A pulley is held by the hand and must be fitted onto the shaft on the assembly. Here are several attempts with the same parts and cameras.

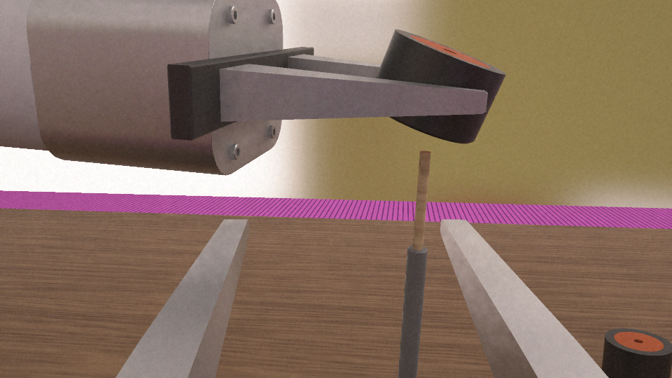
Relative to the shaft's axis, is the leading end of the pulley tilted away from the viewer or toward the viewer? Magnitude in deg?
away, 2.0°

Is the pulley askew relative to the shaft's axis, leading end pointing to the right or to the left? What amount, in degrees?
left, 18.8°

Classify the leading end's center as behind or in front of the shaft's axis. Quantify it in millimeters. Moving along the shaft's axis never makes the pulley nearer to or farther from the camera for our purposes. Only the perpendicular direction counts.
in front, 0.6 mm

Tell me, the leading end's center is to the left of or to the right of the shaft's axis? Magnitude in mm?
left, 2.2 mm

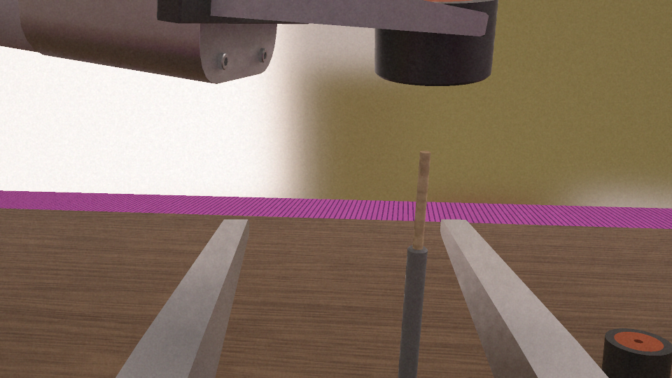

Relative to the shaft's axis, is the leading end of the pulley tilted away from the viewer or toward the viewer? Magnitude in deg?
away, 7.5°

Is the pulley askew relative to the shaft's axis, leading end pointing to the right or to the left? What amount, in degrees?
right, 1.4°

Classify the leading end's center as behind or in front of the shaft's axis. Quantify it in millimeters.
behind, 2.4 mm

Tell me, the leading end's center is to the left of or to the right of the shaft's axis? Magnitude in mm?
0.0 mm
